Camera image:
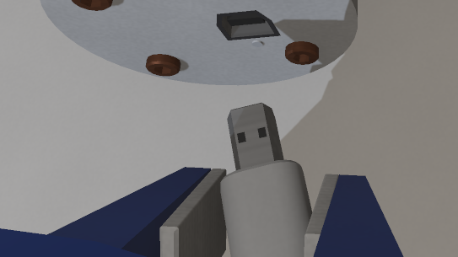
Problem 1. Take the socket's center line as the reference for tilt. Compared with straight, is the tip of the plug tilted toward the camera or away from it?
The tip is tilted 4.9° away from the camera.
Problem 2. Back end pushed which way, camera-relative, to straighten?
Away from the camera.
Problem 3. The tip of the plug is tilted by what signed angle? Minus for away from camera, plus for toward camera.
-4.9°
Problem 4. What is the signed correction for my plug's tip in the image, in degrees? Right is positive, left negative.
13.2°
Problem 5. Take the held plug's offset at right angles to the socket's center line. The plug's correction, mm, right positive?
-2.0 mm
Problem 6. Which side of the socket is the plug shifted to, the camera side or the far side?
The far side, 5.9 mm.
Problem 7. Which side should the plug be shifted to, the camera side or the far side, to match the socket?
The camera side, 5.9 mm.
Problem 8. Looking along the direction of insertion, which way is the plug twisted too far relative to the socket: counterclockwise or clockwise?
clockwise
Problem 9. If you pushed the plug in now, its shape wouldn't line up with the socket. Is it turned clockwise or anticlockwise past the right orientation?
It's turned clockwise past it.
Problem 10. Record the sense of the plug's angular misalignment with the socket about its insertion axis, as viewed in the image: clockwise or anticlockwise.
clockwise
